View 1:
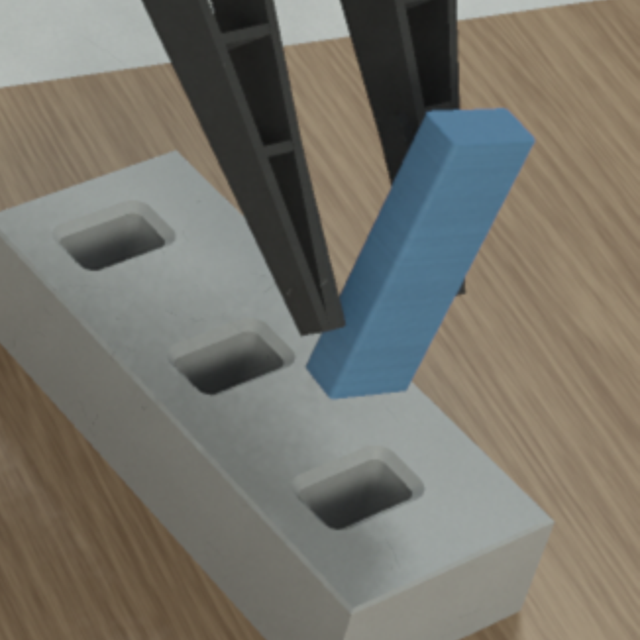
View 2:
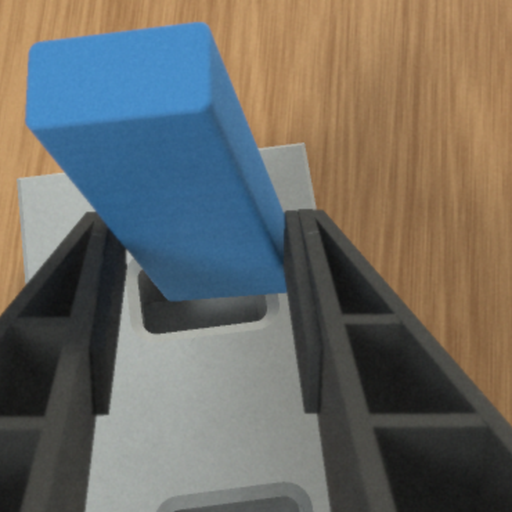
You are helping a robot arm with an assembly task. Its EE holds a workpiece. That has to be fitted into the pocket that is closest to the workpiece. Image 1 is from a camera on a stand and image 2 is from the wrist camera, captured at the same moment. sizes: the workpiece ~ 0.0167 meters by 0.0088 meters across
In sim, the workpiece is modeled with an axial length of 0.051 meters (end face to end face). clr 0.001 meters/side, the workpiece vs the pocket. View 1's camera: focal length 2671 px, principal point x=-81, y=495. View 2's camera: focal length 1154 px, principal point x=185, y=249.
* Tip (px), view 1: x=355, y=379
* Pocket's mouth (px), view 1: x=358, y=487
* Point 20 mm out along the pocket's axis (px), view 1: x=383, y=403
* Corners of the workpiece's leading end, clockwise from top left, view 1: x=302, y=365, x=380, y=357, x=409, y=392, x=329, y=401
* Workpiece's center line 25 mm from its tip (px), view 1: x=414, y=260
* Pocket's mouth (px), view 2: x=201, y=290
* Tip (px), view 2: x=228, y=264
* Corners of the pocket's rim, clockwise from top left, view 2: x=135, y=263, x=258, y=248, x=269, y=316, x=143, y=332
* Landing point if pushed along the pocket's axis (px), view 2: x=226, y=317
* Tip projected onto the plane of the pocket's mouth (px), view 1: x=327, y=475
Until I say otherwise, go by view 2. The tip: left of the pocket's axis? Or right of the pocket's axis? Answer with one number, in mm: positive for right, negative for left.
+3.6
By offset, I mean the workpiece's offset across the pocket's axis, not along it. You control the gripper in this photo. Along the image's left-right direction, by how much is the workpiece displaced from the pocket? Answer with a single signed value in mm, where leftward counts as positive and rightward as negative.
-3.6 mm
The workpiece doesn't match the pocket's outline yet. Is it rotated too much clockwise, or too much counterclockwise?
It's rotated too much clockwise.
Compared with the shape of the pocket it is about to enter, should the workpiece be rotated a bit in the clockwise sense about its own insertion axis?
No
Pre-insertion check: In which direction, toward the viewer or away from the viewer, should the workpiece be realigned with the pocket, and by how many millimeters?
Away from the viewer, 4.2 mm
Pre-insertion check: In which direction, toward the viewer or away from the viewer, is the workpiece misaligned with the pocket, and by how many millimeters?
Toward the viewer, 4.2 mm
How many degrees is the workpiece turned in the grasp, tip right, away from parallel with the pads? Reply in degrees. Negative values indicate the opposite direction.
+12
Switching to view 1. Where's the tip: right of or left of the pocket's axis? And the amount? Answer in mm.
5.5 mm left
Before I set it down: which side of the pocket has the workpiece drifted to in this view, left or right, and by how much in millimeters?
Left, 5.5 millimeters
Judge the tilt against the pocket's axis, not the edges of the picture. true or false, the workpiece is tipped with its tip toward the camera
true
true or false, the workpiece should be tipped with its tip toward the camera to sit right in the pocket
false
